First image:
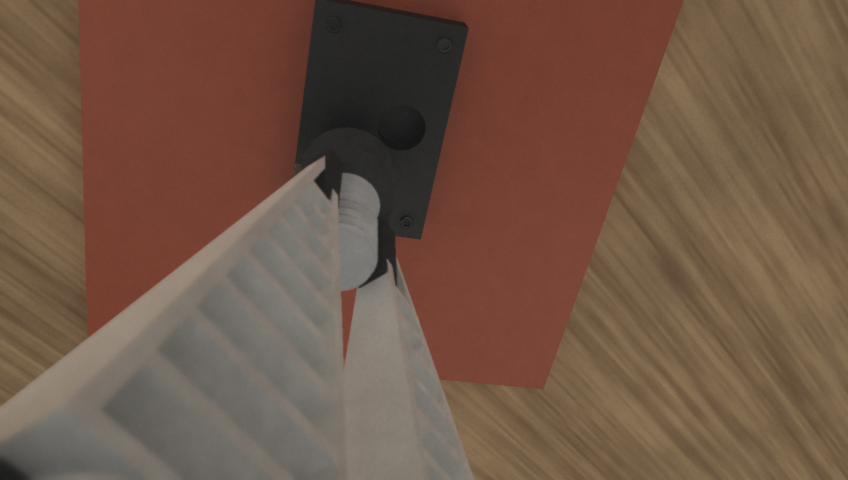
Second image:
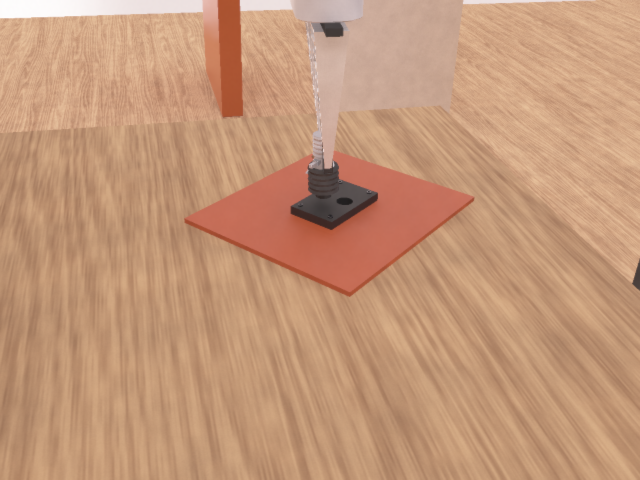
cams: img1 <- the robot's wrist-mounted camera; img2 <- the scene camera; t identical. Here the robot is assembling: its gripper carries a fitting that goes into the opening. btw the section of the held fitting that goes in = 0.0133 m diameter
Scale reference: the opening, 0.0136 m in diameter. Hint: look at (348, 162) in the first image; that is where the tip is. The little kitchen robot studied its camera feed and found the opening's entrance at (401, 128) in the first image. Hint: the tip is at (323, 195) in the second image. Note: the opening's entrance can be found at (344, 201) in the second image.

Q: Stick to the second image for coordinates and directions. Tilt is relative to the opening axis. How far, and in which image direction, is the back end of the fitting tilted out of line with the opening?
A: 2° to the left
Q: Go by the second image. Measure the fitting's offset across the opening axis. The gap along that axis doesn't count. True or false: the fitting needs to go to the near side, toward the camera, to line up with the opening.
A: False
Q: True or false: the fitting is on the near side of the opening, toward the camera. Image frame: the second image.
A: True
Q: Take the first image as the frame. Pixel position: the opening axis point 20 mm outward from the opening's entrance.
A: (406, 154)
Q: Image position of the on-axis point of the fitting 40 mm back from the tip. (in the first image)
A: (341, 231)
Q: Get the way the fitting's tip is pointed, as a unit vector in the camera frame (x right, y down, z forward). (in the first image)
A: [-0.06, -0.48, 0.87]
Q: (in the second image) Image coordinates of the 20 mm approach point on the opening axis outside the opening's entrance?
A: (345, 178)
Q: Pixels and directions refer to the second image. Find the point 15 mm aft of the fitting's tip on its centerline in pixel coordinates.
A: (323, 178)
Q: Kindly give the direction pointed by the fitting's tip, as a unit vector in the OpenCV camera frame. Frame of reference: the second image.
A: [0.01, 0.86, 0.51]
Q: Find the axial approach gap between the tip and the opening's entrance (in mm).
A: 5 mm
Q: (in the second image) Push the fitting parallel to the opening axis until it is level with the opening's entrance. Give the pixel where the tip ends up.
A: (323, 200)
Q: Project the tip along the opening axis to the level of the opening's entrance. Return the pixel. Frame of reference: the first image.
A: (348, 155)
